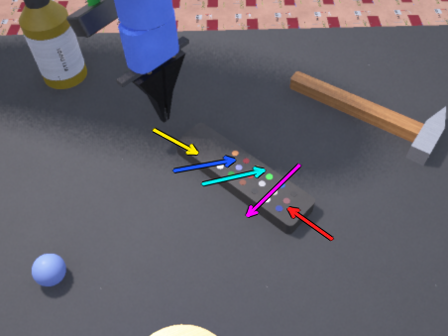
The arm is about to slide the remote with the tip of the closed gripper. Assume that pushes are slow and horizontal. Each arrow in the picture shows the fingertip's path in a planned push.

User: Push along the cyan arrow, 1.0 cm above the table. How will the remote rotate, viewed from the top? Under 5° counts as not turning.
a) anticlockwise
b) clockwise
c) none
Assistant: c
